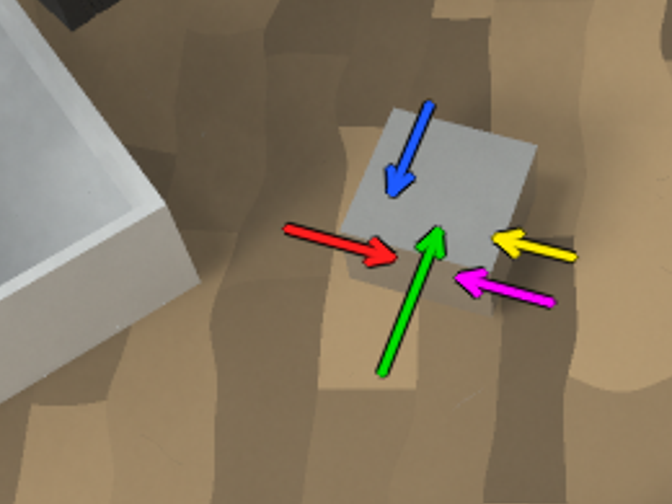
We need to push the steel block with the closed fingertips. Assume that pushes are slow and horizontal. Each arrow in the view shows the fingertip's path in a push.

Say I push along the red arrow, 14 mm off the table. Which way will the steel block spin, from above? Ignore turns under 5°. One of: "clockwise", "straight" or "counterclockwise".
counterclockwise
